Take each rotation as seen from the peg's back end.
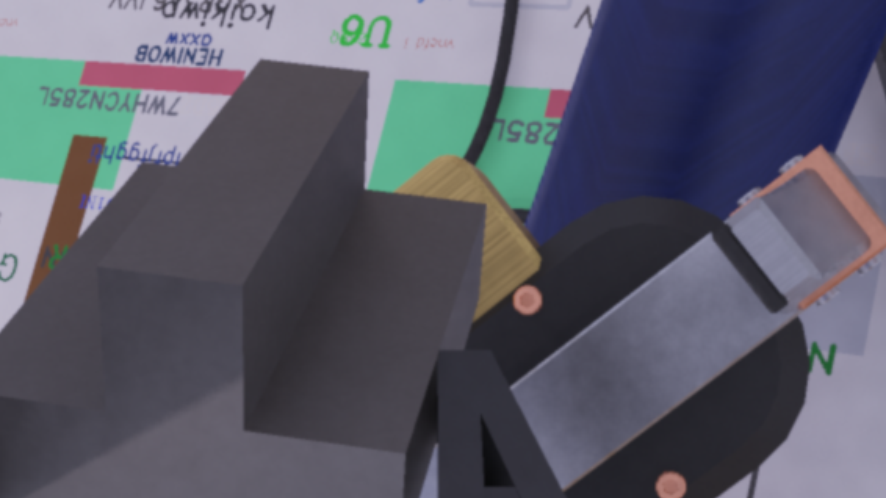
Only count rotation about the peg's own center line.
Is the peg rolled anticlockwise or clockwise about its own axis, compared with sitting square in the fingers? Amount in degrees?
clockwise, 3 deg
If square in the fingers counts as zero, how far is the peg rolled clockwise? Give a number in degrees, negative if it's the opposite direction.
+3
